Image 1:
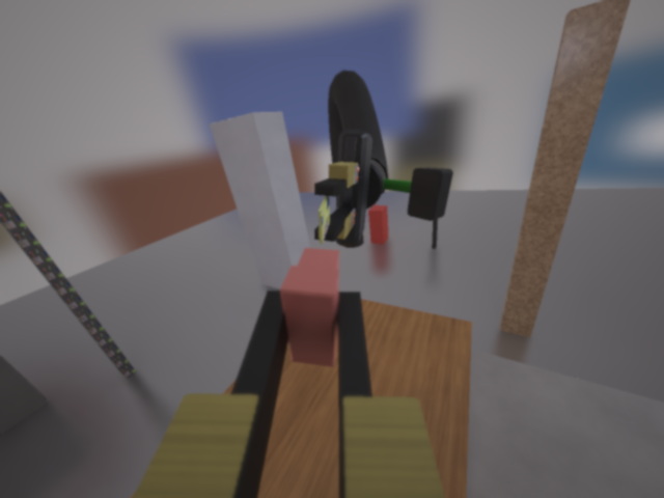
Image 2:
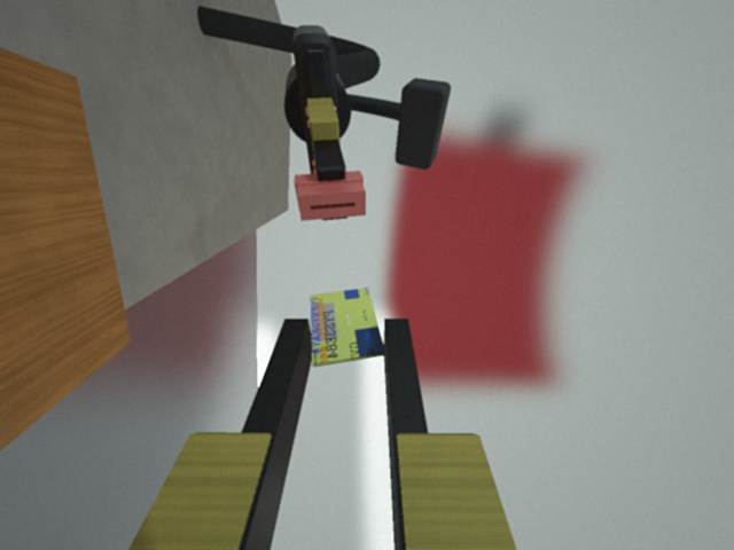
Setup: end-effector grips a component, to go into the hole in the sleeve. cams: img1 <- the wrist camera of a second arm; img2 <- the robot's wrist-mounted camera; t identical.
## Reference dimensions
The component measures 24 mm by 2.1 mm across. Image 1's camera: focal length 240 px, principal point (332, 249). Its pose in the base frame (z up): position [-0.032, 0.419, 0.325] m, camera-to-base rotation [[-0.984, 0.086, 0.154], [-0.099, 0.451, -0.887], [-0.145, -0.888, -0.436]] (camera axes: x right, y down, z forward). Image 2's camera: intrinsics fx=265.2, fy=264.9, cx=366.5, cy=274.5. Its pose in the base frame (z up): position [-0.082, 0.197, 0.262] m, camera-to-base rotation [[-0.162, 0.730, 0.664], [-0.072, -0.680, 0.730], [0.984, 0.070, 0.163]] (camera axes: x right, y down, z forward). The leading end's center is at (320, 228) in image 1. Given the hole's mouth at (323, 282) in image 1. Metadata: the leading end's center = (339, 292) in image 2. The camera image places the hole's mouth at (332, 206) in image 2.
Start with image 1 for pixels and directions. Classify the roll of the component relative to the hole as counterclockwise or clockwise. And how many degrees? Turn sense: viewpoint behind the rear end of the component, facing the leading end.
0.0°
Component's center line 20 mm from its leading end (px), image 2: (345, 330)
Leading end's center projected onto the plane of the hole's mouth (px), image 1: (298, 284)
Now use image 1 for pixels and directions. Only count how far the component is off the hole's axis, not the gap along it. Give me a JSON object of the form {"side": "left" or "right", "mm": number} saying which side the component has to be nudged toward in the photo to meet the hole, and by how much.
{"side": "right", "mm": 10.3}
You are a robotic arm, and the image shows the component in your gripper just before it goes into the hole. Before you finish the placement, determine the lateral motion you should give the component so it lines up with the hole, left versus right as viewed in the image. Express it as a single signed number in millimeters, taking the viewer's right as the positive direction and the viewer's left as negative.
+10.3 mm
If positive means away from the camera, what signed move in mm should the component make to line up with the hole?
-5.9 mm
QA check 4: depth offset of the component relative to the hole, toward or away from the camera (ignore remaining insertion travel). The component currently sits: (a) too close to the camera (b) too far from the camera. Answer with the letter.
b
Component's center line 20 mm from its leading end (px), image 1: (325, 215)
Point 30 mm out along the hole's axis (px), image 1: (332, 247)
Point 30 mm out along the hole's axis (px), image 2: (338, 235)
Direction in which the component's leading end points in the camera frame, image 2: [-0.18, -0.64, 0.75]
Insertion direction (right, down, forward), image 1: [-0.14, 0.54, -0.83]
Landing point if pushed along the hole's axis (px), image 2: (329, 225)
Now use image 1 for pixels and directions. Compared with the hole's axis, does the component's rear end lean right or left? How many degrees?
0.0°
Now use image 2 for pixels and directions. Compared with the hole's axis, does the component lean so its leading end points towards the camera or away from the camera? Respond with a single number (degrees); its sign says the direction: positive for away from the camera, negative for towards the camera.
0.0
